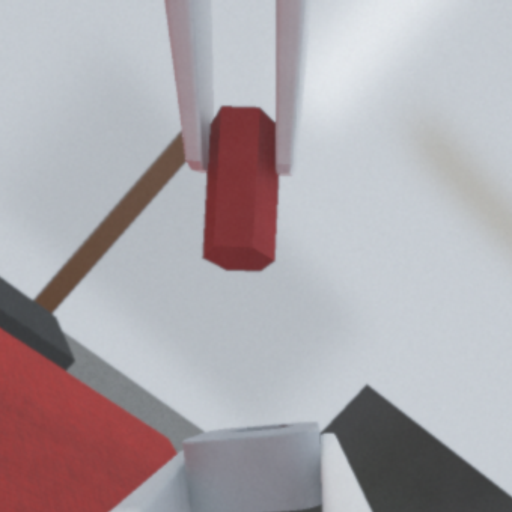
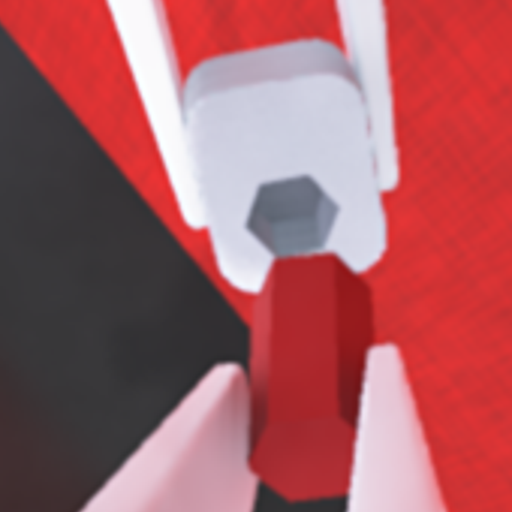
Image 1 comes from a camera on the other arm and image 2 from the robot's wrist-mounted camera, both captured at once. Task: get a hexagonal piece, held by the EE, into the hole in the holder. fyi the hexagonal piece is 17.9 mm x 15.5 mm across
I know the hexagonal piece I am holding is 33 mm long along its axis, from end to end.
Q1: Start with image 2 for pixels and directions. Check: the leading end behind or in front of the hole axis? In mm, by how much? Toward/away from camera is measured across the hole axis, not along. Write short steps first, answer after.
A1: Image 2: leading end at [312, 295], hole at [292, 217]
Image 1: leading end at [238, 259], hole at [262, 428]
Let g be the gap along the axis, d the offset away from image 2's camera, and s the offset to the right in image 2
s ≈ 0.6 mm
In image 2 it looks 11.8 mm out along the axis: 0.46 g + 0.89 d = 11.8
In image 1 it looks 41.3 mm out along the axis: 1.0 g + 0.06 d + 0.01 s = 41.3
Solving: g = 41.8 mm, d = -8.3 mm
=> 8.3 mm in front

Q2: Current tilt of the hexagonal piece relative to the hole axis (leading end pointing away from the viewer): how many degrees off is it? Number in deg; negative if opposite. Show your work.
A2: Leading end at [312, 295]
30 mm back along its center line: [313, 444]
If it were straight, that would be at [338, 415]
The difference has a component of 26.8 px away from the viewer
At about 6.03 px/mm, that's 26.8 / 6.03 = 4.4 mm
Its tail end leans asin(4.4 / 30) = 8° that way, so its leading end points toward the viewer
=> -8

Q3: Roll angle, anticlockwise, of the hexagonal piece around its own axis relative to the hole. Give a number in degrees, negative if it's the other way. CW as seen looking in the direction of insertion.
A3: 0
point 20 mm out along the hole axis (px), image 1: [254, 352]
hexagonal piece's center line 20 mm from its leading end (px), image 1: [242, 178]
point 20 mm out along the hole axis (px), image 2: [303, 271]
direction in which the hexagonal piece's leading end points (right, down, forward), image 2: [-0.06, -0.72, 0.69]
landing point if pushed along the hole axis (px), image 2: [287, 175]
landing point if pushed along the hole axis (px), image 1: [256, 430]
